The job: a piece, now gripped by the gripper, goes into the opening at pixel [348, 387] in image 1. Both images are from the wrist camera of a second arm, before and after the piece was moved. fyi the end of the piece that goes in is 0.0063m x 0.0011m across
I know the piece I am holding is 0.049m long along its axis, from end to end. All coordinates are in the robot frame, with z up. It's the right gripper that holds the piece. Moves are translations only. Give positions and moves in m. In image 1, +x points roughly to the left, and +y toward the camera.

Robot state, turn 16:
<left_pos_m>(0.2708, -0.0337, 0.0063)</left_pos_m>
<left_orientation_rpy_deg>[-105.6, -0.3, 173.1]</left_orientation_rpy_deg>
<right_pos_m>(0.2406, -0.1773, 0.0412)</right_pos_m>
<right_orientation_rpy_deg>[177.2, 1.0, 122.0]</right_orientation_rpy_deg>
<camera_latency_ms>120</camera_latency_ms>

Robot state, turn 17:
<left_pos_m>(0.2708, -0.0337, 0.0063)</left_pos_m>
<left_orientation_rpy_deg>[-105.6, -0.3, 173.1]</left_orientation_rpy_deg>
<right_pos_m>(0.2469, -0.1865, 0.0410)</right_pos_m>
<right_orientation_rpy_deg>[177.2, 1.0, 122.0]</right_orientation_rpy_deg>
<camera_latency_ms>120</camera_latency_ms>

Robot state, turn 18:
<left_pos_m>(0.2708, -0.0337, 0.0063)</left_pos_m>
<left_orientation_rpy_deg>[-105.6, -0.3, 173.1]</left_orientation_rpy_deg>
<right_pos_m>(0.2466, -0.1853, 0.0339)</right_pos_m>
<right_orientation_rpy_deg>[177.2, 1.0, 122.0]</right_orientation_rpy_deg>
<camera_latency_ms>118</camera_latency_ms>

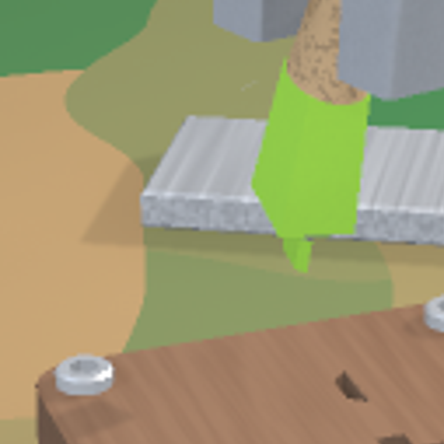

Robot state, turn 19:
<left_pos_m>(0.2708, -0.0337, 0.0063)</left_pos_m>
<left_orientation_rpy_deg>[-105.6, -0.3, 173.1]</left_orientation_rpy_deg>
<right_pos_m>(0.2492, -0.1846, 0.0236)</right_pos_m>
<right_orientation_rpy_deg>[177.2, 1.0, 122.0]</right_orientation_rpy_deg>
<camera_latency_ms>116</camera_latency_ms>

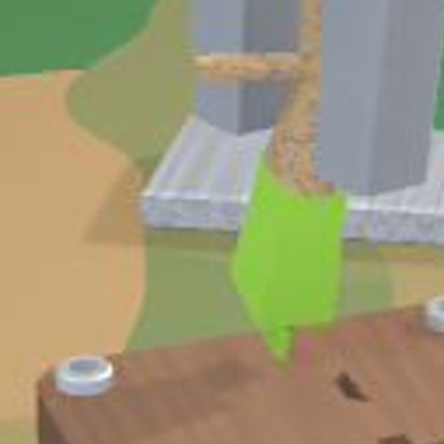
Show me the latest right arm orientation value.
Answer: [177.2, 1.0, 122.0]

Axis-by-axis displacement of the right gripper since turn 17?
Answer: (0.0023, 0.0019, -0.0174)
